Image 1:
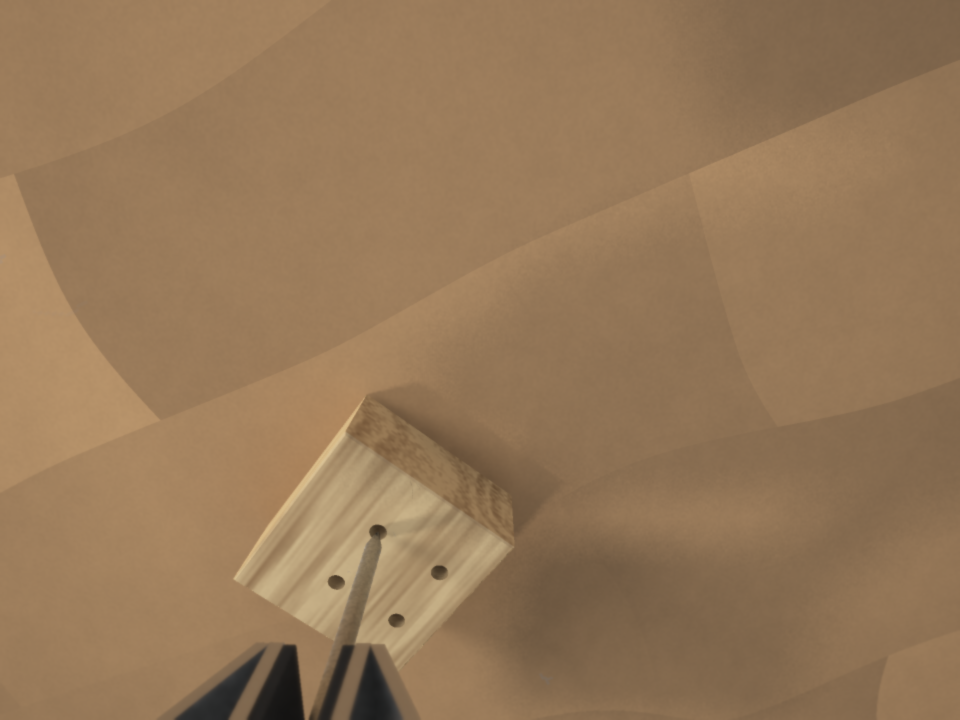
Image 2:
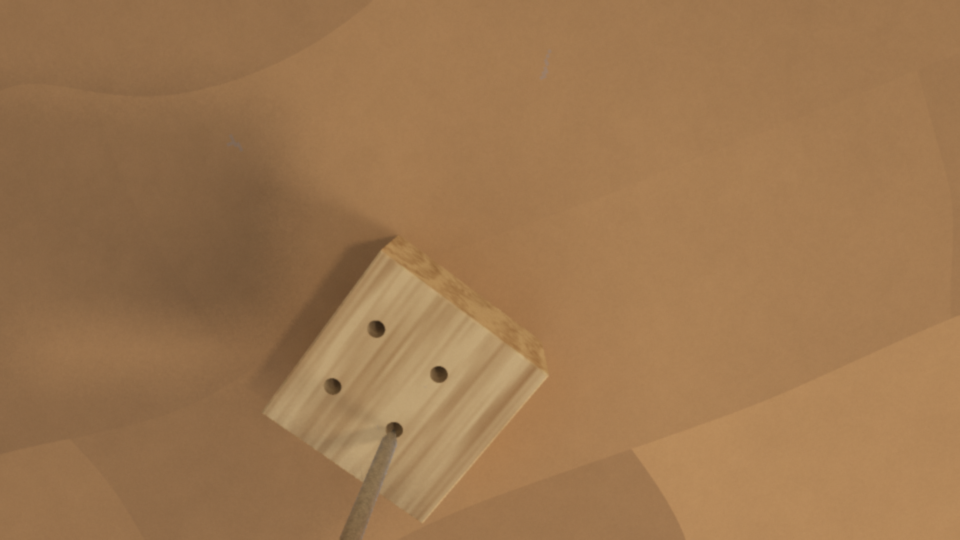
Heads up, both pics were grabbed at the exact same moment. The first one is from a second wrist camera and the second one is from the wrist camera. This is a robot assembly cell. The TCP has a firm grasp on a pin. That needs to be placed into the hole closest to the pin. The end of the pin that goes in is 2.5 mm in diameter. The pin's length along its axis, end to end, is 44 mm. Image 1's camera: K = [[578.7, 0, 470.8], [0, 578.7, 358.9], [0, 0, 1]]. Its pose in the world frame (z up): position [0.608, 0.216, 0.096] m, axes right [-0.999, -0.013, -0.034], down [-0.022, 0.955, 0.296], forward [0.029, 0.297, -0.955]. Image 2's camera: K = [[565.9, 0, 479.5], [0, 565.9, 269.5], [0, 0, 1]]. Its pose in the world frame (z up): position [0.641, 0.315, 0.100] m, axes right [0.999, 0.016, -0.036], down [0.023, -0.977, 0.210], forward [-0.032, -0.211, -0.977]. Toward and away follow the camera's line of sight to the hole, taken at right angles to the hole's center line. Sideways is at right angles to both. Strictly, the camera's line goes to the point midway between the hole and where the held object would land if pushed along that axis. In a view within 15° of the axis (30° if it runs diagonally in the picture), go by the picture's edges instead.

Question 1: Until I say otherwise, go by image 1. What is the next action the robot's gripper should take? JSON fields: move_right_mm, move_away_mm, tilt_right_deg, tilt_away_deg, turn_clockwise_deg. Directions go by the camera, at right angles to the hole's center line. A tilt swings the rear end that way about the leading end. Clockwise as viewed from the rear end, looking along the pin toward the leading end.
{"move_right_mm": 0.0, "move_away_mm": 0.0, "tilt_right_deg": -1, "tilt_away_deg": 0, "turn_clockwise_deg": 0}
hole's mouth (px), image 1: [378, 532]
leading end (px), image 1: [377, 532]
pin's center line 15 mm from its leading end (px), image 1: [358, 597]
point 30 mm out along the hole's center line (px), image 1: [326, 691]
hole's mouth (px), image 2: [394, 429]
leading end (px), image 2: [393, 430]
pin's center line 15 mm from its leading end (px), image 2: [372, 484]
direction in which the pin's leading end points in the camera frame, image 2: [0.05, -0.21, 0.98]
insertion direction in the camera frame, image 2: [0.04, -0.21, 0.98]
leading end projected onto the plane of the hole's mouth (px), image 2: [394, 430]
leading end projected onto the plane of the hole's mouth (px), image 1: [378, 532]
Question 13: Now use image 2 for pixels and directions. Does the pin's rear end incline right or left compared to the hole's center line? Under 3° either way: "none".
none
